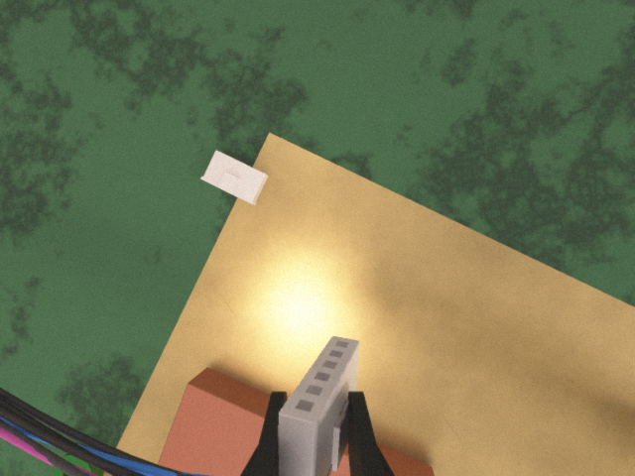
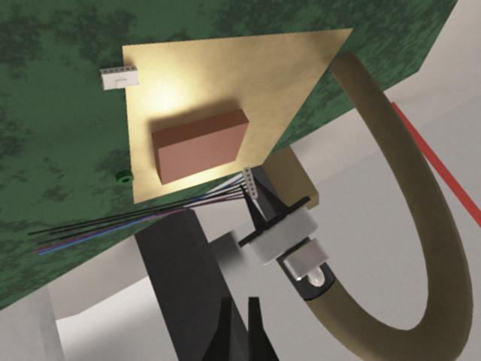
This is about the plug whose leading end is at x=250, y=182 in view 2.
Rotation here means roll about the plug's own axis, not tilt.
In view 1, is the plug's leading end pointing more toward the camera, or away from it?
toward

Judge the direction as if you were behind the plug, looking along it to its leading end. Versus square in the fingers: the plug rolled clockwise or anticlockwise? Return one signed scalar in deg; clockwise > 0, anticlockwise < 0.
-19

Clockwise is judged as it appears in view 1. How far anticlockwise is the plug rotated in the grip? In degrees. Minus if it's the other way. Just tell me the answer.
-19

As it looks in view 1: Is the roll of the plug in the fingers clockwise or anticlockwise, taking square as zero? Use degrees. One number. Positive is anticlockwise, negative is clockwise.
-19
